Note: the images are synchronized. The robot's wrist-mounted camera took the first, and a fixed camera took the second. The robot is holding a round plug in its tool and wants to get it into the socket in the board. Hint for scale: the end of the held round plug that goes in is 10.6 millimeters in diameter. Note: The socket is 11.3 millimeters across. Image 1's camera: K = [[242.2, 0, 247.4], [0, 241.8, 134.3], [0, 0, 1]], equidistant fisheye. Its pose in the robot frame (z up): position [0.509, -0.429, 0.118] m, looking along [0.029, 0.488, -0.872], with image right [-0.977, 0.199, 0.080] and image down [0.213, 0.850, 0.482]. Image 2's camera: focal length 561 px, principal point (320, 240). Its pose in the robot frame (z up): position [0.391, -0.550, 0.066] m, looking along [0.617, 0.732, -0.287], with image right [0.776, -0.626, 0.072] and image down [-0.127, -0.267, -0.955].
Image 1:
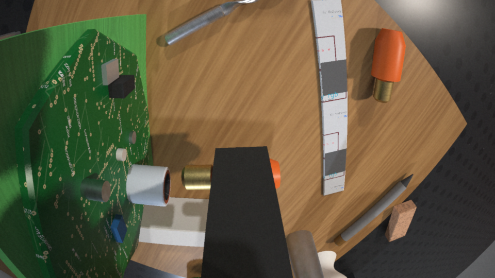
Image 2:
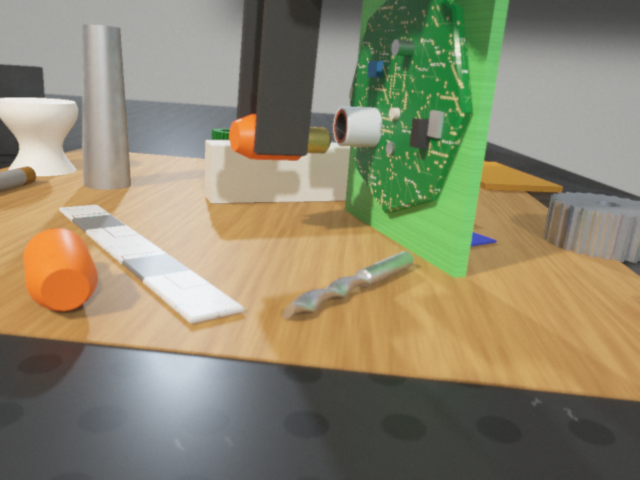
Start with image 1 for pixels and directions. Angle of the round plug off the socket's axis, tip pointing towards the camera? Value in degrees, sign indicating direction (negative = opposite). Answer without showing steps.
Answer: -6
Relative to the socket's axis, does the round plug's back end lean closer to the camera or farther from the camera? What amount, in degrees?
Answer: closer, 6 degrees
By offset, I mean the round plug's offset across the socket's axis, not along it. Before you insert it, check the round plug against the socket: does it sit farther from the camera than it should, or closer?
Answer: Farther
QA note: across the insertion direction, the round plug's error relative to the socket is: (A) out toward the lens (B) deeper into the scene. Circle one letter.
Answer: B
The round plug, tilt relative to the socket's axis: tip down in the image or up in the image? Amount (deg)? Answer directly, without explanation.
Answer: down, 4 degrees
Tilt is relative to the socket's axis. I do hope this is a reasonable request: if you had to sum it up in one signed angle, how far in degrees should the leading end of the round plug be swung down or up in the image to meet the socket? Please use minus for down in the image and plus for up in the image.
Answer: +4°
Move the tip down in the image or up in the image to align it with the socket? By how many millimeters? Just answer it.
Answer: down, 4.4 mm
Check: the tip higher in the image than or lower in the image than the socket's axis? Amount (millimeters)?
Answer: higher, 4.4 mm
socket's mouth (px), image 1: (167, 186)
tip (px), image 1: (183, 177)
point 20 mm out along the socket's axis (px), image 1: (215, 189)
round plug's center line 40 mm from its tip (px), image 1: (277, 174)
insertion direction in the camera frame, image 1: [-0.99, -0.06, -0.12]
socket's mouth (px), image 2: (340, 126)
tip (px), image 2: (326, 140)
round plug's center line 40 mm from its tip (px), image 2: (235, 136)
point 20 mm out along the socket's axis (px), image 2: (295, 124)
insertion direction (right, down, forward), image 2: [0.93, -0.04, 0.36]
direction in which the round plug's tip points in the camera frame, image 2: [0.87, -0.04, 0.48]
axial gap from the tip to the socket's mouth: 6.1 mm
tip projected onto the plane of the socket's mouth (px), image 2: (340, 141)
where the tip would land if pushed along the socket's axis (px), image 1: (169, 176)
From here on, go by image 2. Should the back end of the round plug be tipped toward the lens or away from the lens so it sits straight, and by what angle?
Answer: Away from the lens, 7°
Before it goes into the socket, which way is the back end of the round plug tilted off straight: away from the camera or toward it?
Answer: The back end is tilted 7° toward the camera.
